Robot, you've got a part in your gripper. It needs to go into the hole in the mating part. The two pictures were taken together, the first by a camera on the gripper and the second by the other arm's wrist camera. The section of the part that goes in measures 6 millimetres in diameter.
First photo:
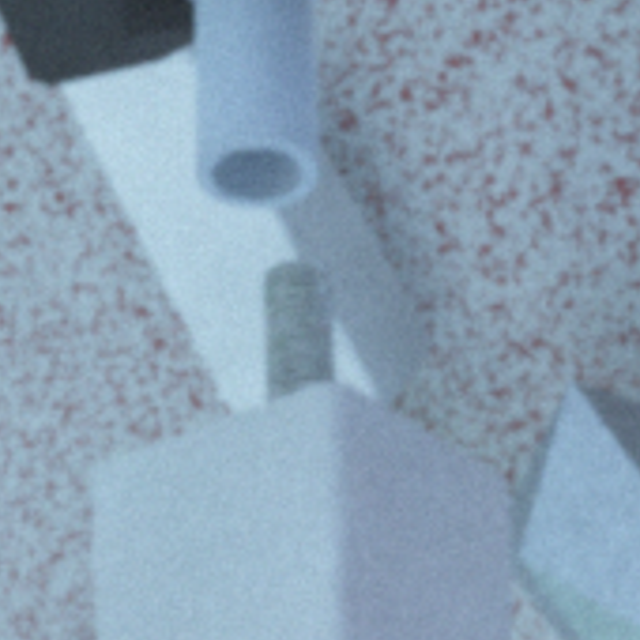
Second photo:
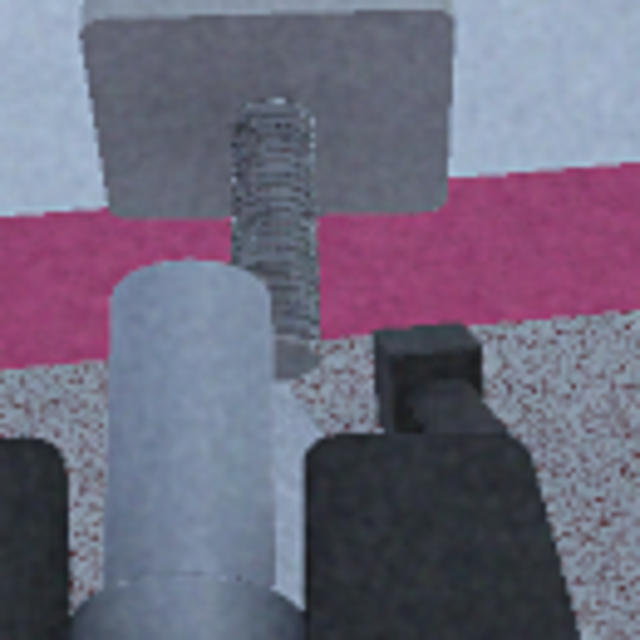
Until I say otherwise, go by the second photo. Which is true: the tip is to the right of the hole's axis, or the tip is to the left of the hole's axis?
Right
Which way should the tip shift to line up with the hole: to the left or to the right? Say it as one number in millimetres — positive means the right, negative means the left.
-5
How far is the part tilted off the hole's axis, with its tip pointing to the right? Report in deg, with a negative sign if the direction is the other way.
0.0
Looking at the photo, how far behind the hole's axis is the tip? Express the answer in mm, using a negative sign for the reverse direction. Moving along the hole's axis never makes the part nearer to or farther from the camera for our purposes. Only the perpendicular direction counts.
11
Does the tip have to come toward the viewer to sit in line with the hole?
Yes
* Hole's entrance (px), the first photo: [257, 175]
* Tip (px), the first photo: [298, 275]
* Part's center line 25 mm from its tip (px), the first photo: [305, 554]
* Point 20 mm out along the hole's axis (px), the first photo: [260, 408]
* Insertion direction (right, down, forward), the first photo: [-0.02, -0.94, 0.34]
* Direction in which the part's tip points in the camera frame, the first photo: [-0.02, -0.94, 0.34]
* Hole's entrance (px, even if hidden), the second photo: [191, 301]
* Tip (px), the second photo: [276, 361]
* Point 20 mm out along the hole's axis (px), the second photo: [194, 31]
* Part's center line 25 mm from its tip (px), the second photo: [270, 44]
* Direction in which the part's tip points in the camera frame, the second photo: [-0.01, 0.75, -0.66]
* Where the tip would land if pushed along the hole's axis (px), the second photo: [277, 389]
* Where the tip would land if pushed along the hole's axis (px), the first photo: [297, 255]
